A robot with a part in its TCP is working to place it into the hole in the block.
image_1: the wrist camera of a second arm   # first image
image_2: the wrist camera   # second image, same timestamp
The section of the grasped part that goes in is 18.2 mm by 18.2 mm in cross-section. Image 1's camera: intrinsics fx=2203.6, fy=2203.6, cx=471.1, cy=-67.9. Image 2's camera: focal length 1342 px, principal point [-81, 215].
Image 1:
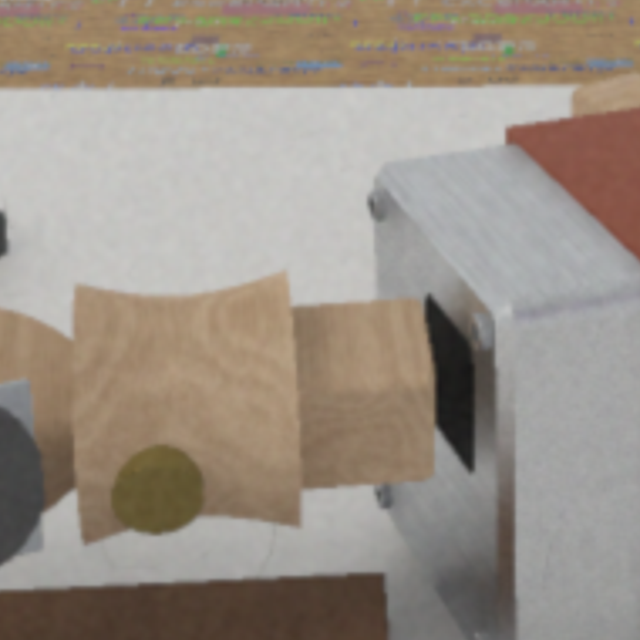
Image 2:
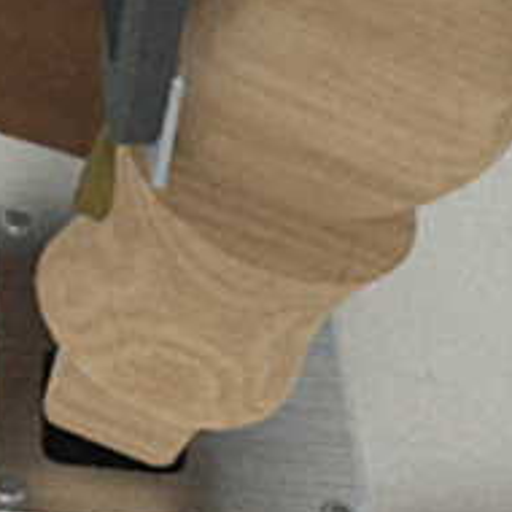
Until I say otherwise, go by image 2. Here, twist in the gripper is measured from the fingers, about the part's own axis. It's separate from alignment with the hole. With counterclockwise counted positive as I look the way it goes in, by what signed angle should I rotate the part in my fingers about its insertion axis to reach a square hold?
16°
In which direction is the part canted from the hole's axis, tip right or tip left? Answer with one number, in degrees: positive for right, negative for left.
-12
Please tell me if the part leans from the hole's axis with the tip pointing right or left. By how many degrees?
left, 12°
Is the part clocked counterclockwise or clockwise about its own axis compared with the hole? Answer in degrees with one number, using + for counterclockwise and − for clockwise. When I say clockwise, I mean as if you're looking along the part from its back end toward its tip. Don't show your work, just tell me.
-12
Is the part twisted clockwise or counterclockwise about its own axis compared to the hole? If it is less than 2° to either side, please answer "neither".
clockwise
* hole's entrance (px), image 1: [449, 382]
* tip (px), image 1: [426, 387]
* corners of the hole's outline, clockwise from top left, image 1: [424, 286], [474, 347], [475, 482], [426, 414]
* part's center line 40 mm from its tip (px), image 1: [122, 409]
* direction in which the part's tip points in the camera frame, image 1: [0.99, -0.05, 0.12]
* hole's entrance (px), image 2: [113, 408]
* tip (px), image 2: [115, 393]
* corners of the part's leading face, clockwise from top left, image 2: [68, 322], [184, 370], [166, 470], [42, 418]
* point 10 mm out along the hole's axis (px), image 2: [125, 364]
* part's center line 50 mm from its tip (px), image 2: [290, 135]
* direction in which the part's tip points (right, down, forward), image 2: [-0.27, 0.65, 0.71]
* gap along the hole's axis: 3.2 mm
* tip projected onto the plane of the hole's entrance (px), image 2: [111, 407]
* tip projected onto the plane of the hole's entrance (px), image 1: [449, 383]
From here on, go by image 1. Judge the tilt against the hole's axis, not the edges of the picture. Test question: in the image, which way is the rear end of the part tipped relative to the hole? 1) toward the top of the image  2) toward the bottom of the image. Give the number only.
1
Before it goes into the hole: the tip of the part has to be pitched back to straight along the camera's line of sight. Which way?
Away from the lens
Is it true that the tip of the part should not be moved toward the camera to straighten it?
Yes
